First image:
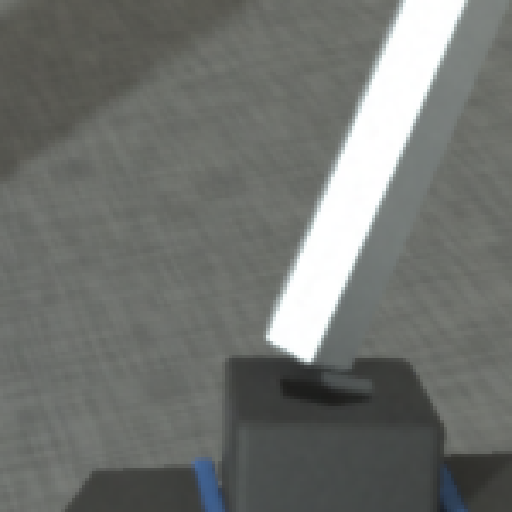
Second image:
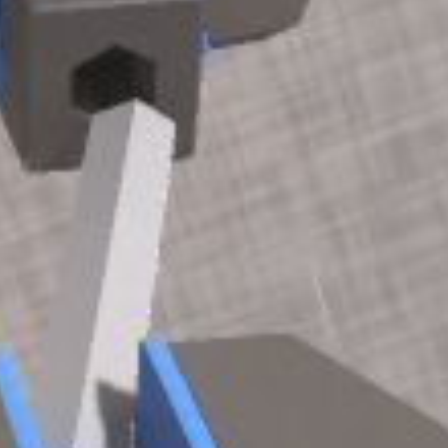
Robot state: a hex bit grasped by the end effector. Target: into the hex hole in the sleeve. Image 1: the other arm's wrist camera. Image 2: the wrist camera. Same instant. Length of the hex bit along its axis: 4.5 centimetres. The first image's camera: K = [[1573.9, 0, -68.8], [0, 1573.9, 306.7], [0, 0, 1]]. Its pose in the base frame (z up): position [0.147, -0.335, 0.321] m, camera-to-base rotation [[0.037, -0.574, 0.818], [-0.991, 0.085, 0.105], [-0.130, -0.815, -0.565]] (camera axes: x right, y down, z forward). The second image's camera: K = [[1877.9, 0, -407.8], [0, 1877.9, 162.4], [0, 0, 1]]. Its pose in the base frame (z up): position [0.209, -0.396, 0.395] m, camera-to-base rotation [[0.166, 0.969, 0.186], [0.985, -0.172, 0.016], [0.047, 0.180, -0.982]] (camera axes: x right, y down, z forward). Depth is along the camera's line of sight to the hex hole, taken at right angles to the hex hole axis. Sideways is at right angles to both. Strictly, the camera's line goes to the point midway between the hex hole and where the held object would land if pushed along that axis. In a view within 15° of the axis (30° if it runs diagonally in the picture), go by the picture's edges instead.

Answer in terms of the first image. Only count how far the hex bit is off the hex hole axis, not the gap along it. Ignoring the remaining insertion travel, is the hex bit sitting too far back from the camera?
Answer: Yes.
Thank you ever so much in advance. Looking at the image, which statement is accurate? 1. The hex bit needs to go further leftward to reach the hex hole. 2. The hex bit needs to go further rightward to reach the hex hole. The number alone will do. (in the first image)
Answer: 2
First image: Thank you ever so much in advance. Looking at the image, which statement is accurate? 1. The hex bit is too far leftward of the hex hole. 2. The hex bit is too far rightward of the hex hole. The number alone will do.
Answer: 1
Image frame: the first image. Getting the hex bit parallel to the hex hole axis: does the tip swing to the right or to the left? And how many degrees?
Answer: right, 19°
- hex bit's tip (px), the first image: (304, 352)
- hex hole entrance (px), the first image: (328, 388)
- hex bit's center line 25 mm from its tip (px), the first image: (439, 34)
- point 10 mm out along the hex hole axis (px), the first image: (334, 256)
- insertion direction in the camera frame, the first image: [0.02, 0.96, 0.28]
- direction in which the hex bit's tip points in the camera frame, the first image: [-0.31, 0.90, 0.30]
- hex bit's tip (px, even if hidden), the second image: (132, 136)
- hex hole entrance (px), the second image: (113, 87)
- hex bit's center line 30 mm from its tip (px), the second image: (93, 354)
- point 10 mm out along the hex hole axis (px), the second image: (146, 147)
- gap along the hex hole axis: 1.5 mm
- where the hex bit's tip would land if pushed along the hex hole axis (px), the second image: (127, 127)
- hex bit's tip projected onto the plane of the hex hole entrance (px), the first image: (304, 371)
